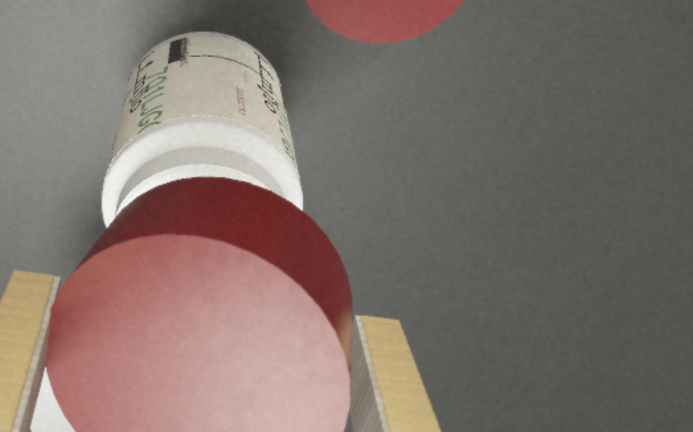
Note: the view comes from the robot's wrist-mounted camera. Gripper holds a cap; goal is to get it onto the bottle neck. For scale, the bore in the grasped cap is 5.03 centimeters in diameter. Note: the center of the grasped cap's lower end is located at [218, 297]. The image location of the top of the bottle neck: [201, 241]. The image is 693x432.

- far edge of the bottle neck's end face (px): [202, 305]
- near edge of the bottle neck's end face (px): [201, 169]
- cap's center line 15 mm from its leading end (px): [202, 340]
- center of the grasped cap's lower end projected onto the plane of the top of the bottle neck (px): [216, 185]

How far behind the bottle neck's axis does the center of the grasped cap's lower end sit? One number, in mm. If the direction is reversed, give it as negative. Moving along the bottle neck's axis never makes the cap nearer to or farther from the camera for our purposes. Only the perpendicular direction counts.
-18.3

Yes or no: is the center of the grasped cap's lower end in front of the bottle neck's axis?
yes

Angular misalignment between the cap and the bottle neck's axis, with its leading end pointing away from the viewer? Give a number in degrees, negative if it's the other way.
12

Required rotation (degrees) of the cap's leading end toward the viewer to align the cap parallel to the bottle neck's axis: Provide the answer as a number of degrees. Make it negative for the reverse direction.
12

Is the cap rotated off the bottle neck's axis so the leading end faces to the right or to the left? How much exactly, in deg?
12° right

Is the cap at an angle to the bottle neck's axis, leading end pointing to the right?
yes

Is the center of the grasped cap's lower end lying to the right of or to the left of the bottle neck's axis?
right

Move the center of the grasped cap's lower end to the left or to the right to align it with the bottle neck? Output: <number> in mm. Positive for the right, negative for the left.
-3.9
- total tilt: 16°
